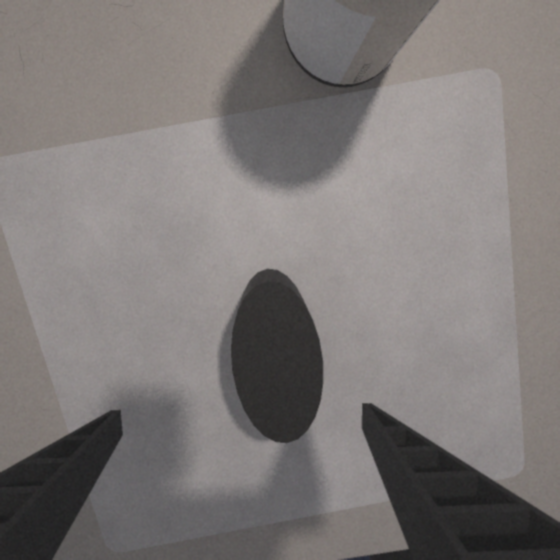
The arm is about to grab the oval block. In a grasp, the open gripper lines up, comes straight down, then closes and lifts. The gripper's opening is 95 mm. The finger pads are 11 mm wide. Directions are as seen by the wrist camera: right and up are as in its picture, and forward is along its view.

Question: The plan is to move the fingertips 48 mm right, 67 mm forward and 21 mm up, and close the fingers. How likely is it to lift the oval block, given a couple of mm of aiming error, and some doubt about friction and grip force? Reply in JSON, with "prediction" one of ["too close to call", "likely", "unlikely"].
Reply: {"prediction": "unlikely"}

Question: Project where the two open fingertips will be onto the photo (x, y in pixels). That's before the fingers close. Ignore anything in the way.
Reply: [256, 340] and [415, 337]
